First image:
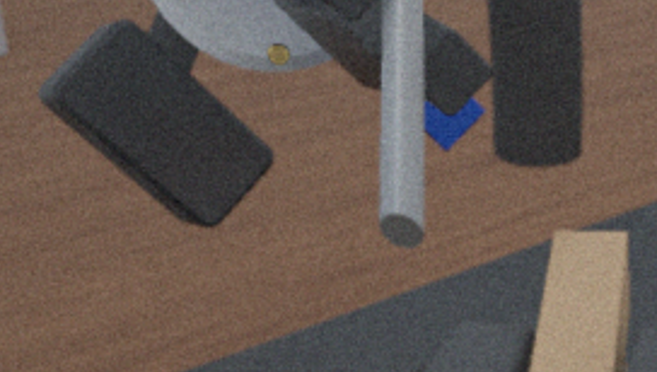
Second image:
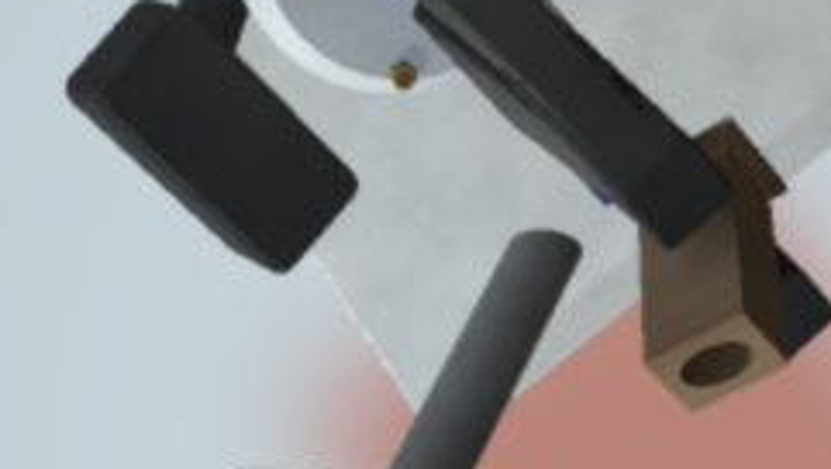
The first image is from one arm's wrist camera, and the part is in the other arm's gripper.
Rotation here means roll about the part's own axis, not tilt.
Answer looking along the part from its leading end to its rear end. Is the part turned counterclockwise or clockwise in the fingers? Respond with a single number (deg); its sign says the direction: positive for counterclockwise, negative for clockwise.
-27
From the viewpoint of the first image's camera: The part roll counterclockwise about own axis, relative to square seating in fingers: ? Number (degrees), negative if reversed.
-27
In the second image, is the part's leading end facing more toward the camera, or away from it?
Away
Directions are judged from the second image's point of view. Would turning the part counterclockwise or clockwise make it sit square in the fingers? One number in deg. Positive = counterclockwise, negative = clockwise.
-27
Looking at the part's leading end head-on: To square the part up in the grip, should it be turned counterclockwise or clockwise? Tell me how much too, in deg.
27° counterclockwise
